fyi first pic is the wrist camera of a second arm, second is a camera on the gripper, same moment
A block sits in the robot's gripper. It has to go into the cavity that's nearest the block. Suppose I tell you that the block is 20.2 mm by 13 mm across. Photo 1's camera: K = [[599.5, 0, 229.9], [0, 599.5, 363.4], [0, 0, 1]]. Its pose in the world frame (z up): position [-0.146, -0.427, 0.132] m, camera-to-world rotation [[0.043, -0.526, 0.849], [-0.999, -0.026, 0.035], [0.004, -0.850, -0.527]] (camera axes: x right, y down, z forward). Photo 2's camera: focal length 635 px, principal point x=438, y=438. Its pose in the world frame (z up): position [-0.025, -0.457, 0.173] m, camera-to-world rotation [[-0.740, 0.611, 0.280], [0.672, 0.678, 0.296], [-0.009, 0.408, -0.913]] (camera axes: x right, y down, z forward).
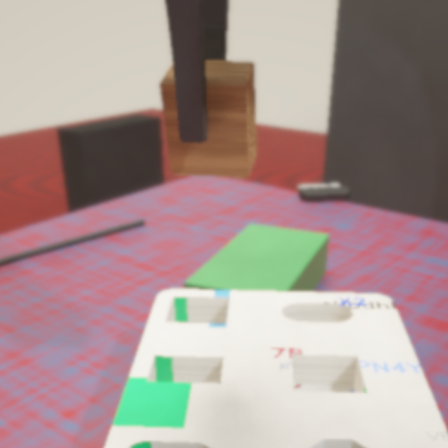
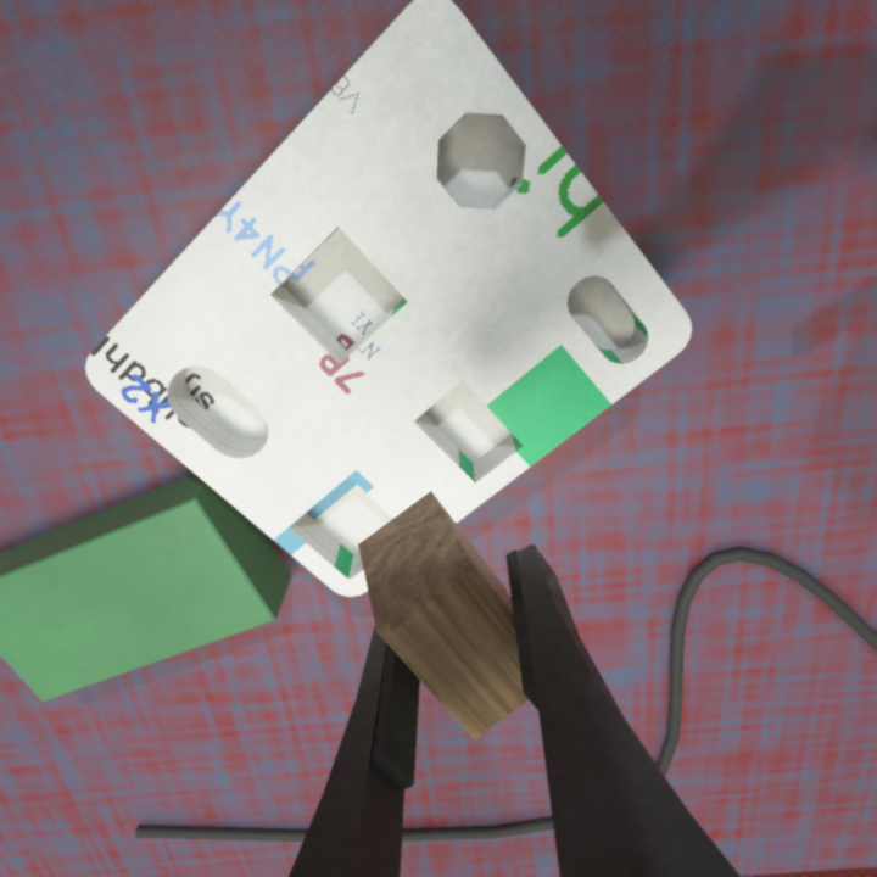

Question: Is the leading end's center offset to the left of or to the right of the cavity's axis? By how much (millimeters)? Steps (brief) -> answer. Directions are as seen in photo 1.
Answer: Leading end at x=215, y=165, cavity at x=186, y=368
Gap along the axis ≈ 62.1 mm
Pushed straight in, it lands at x=216, y=366
Its miss has a component of 30.7 px right
Scale that way ≈ 3.18 px/mm
Offset = 30.7 / 3.18 = 9.7 mm
=> 9.7 mm right
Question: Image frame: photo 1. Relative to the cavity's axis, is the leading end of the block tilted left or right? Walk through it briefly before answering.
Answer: Leading end at x=215, y=165
20 mm back along its center line: x=208, y=87
If it were straight, that would be at x=214, y=81
The difference has a component of 5.9 px left
At about 4.15 px/mm, that's 5.9 / 4.15 = 1.4 mm
Its back end leans asin(1.4 / 20) = 4° that way, so its leading end points right
=> Right
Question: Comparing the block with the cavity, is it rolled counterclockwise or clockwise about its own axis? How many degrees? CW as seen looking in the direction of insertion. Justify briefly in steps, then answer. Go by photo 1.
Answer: Across its leading end, its midline runs from x=180, y=164 to x=250, y=167
Matched to the cavity, that would run from x=179, y=166 to x=250, y=164
So it's rolled about 8° clockwise
=> 8 degrees clockwise
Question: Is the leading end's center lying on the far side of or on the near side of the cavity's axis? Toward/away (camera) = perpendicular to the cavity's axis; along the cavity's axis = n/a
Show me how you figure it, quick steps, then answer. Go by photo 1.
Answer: Photo 1: leading end at x=215, y=165, cavity at x=186, y=368
Photo 2: leading end at x=432, y=563, cavity at x=468, y=433
Let g be the gap along the axis, d the offset away from photo 1's camera, and s the offset to the right in photo 1
s ≈ 9.7 mm
In photo 1 it looks 52.8 mm out along the axis: 0.85 g + 0.53 d - 0.02 s = 52.8
In photo 2 it looks -7.1 mm across the axis (right is positive): -0.74 d - 0.67 s = -7.1
Solving: g = 61.8 mm, d = 0.8 mm
=> Far side
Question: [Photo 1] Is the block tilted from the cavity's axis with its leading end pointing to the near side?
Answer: No
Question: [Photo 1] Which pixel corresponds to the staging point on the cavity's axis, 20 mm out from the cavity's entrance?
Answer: x=183, y=311
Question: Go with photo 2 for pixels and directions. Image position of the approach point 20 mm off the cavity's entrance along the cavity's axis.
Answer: x=472, y=471
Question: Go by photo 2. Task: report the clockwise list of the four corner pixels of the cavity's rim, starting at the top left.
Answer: x=413, y=421, x=462, y=380, x=523, y=446, x=475, y=483
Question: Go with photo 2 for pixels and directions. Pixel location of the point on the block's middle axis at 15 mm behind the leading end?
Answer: x=456, y=616
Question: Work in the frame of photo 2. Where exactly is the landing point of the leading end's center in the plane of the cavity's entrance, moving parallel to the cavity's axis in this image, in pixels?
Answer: x=437, y=411
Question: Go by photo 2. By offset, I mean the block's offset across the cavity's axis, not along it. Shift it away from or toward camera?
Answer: Away
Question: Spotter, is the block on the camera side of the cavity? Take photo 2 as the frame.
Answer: Yes
